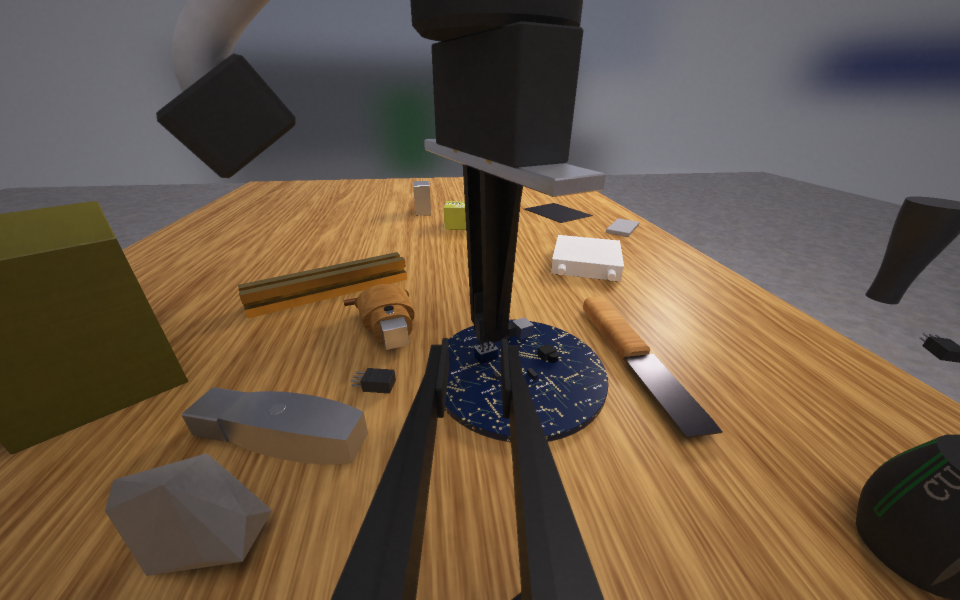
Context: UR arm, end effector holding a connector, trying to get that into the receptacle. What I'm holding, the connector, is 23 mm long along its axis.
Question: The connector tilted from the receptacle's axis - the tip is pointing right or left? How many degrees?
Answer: right, 4°
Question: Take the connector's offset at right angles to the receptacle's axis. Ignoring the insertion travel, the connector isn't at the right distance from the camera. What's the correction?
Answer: Move it farther from the camera.
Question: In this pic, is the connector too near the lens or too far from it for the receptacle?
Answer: Too near
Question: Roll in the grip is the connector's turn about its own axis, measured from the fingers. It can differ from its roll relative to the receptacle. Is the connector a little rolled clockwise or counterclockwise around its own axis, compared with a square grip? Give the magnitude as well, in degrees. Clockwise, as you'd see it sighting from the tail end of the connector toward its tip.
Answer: Hard to tell from this view: probably between 10° clockwise and 19° counterclockwise. I'd look again from closer, or from another side.
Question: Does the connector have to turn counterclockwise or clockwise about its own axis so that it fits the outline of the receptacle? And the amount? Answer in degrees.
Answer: Can't tell exactly from this view: probably between 3° clockwise and 26° counterclockwise. A closer look or another angle would help.
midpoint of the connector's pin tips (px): [487, 346]
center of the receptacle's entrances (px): [486, 347]
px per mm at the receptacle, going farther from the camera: 1.0
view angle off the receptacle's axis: 53°
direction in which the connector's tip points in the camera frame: [0.06, 0.85, 0.52]
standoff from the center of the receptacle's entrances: 2.3 mm
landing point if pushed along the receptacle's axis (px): [487, 349]
